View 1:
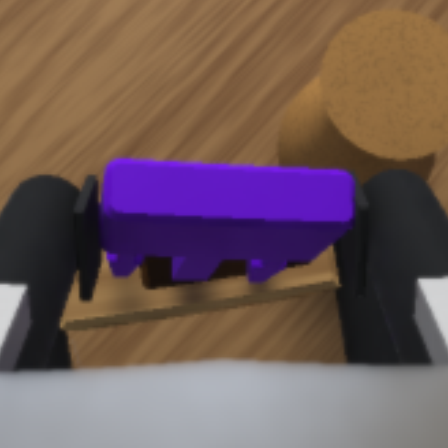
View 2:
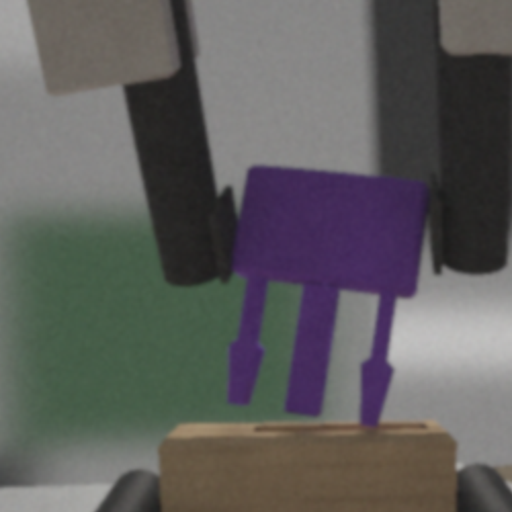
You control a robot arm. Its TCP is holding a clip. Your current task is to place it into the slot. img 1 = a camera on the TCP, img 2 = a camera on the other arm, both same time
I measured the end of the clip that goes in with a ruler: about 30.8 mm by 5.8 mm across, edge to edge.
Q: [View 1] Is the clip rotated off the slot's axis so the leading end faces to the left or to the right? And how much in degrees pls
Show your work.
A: Leading end at [189, 265]
30 mm back along its center line: [215, 223]
If it were straight, that would be at [185, 249]
The difference has a component of 30.1 px to the right
At about 6.7 px/mm, that's 30.1 / 6.7 = 4.5 mm
Its tail end leans asin(4.5 / 30) = 9° that way, so its leading end points to the left
Answer: 9 degrees left
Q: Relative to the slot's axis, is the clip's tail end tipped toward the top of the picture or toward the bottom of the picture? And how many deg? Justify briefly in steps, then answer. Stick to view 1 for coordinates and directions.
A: Leading end at [189, 265]
30 mm back along its center line: [215, 223]
If it were straight, that would be at [185, 249]
The difference has a component of 26.6 px toward the top of the picture
At about 6.62 px/mm, that's 26.6 / 6.62 = 4.0 mm
Its tail end leans asin(4.0 / 30) = 8° that way, so its leading end points toward the bottom of the picture
Answer: 8 degrees up
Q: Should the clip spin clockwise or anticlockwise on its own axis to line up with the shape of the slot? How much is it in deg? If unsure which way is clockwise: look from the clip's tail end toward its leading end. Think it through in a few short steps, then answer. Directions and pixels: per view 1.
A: Across its leading end, its midline runs from [112, 261] to [264, 267]
Matched to the slot, that would run from [113, 274] to [262, 255]
So it's rolled about 10° clockwise
Answer: 10 degrees anticlockwise
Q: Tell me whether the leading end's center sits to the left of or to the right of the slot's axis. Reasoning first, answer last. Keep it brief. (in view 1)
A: Leading end at [189, 265], slot at [226, 258]
Gap along the axis ≈ 2.5 mm
Pushed straight in, it lands at [189, 266]
Its miss has a component of 37.3 px to the left
Scale that way ≈ 5.43 px/mm
Offset = 37.3 / 5.43 = 6.9 mm
Answer: left
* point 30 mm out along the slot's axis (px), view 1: [231, 241]
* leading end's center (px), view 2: [302, 415]
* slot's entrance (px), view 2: [340, 427]
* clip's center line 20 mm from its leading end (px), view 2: [319, 307]
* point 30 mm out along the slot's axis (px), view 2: [338, 264]
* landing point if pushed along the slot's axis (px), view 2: [302, 428]
